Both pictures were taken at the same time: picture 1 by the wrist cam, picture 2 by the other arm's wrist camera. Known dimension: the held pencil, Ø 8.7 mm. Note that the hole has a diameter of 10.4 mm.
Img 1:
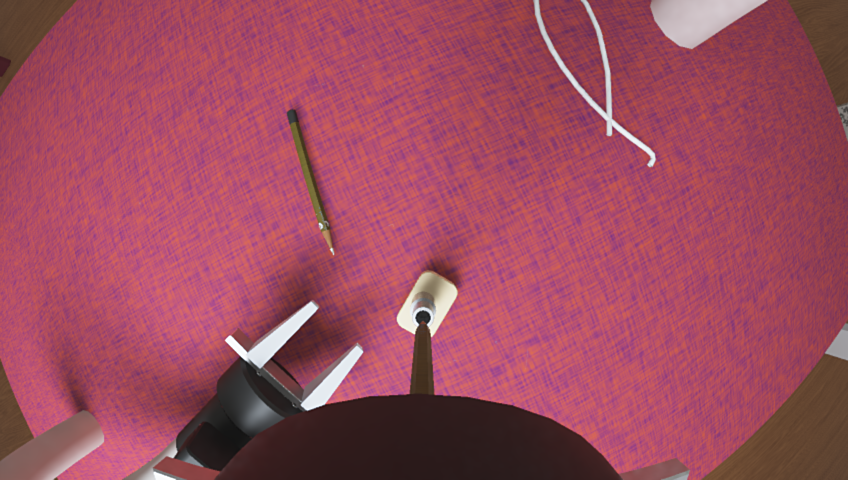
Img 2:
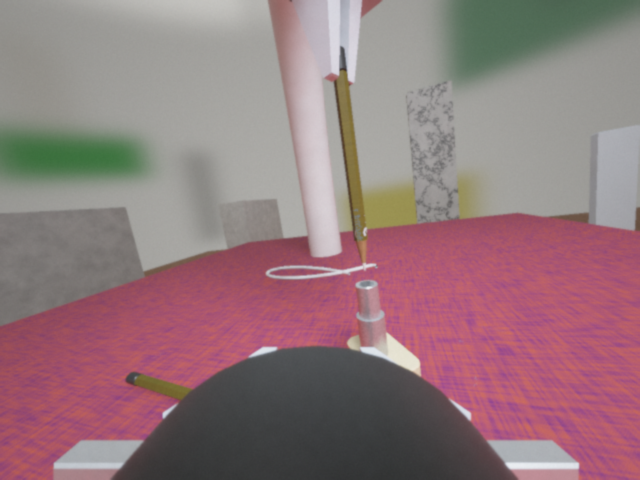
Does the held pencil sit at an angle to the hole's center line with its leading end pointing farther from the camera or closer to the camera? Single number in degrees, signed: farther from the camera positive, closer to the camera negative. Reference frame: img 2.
0
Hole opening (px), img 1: (423, 317)
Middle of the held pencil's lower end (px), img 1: (423, 321)
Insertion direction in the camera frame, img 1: [0.00, -0.02, 1.00]
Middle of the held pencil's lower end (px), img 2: (364, 270)
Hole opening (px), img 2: (366, 283)
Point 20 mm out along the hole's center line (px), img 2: (362, 254)
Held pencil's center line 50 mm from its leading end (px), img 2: (355, 193)
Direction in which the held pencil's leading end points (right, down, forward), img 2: [0.15, 0.98, 0.15]
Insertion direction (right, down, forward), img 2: [0.15, 0.98, 0.15]
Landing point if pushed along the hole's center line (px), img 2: (366, 283)
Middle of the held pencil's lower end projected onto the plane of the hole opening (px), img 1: (423, 318)
